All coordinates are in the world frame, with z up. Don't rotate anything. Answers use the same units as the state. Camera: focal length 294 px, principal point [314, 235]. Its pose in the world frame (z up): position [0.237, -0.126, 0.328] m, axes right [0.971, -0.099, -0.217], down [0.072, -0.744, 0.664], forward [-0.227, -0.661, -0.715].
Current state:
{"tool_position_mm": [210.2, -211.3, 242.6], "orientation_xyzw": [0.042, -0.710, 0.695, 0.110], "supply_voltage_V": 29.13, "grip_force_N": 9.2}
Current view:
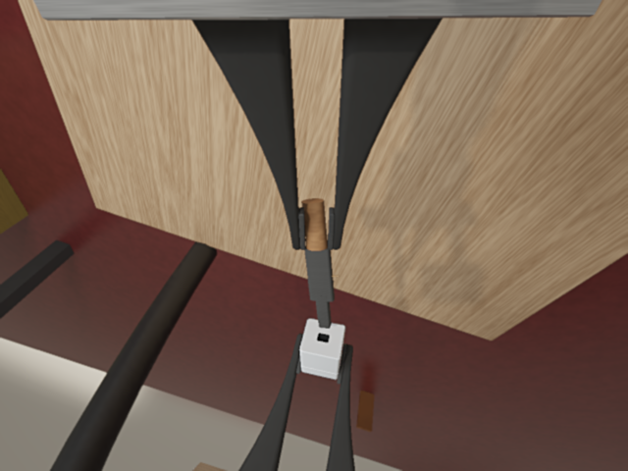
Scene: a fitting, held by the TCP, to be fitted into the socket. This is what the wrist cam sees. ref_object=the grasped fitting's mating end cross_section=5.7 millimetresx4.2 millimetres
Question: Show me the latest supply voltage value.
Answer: 29.13 V
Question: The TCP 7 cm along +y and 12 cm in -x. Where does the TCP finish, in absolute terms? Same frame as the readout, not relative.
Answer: [90.2, -141.3, 242.6]
